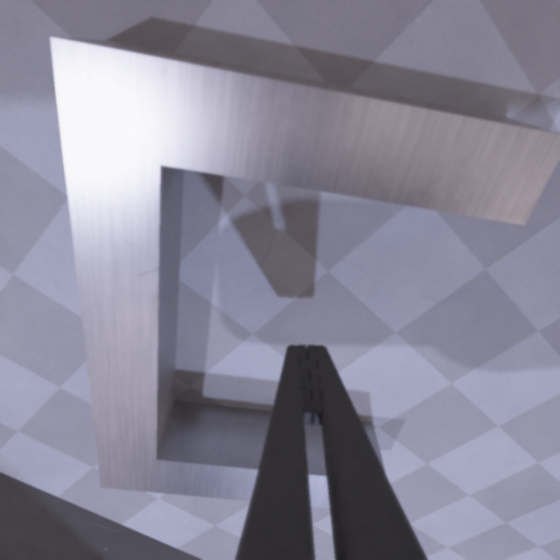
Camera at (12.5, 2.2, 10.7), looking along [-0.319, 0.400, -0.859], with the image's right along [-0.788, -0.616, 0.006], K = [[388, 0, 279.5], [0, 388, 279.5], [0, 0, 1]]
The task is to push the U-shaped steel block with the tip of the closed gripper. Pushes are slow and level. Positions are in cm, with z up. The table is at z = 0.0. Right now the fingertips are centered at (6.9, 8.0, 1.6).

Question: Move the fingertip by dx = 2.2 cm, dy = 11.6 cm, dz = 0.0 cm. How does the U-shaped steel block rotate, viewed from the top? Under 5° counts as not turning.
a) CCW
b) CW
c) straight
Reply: b
